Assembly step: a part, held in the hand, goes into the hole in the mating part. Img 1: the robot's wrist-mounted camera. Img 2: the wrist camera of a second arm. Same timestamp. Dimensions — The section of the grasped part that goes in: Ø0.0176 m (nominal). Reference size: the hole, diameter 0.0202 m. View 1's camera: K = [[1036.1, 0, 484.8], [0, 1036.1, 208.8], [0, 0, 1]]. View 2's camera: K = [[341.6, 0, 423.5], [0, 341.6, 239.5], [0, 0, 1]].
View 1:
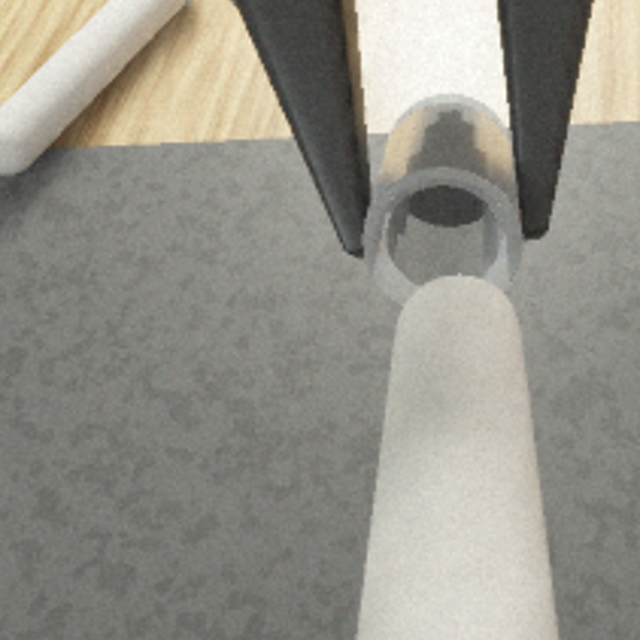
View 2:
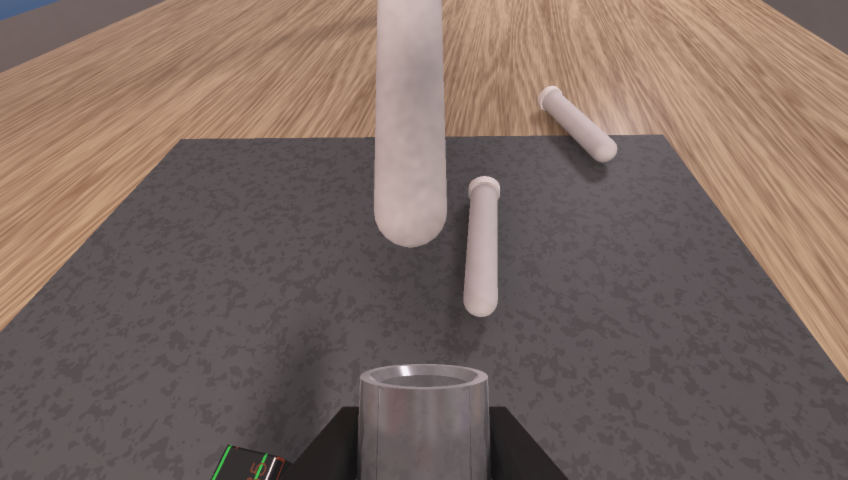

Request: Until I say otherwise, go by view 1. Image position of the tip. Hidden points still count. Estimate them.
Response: (458, 310)
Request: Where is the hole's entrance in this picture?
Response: (443, 243)
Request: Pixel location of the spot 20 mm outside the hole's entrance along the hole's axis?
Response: (439, 291)
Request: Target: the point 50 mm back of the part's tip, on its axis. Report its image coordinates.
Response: (457, 522)
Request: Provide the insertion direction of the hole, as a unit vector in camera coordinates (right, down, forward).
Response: [-0.01, -0.34, 0.94]
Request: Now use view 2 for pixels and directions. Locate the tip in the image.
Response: (410, 246)
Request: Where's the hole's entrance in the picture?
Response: (423, 374)
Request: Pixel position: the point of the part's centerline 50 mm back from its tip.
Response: (409, 60)
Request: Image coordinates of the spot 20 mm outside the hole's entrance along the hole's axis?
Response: (423, 284)
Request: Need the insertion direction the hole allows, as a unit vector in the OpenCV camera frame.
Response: [0.00, 0.98, -0.19]
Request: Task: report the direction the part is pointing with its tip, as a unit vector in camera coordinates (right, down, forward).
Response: [0.01, 0.98, -0.19]
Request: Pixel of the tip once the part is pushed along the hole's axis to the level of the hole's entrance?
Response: (409, 374)
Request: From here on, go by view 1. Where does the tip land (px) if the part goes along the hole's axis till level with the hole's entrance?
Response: (460, 238)
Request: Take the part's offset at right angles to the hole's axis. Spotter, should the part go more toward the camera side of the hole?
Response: No
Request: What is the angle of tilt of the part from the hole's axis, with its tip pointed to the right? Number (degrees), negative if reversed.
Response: -1
